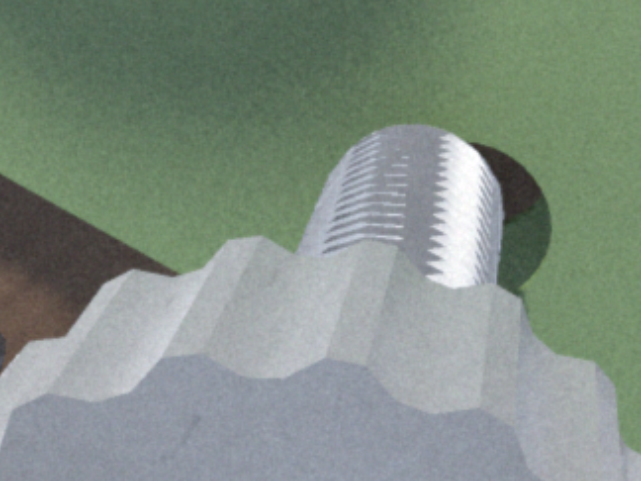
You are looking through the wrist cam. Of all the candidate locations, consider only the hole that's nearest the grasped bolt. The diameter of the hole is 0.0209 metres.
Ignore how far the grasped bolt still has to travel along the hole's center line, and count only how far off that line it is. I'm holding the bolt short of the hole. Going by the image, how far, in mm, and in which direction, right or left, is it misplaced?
5.8 mm, left
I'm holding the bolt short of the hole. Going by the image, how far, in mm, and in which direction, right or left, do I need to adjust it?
5.8 mm, right
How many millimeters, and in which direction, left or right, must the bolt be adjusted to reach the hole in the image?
5.8 mm, right
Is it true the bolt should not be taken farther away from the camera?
No
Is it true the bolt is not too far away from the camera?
Yes
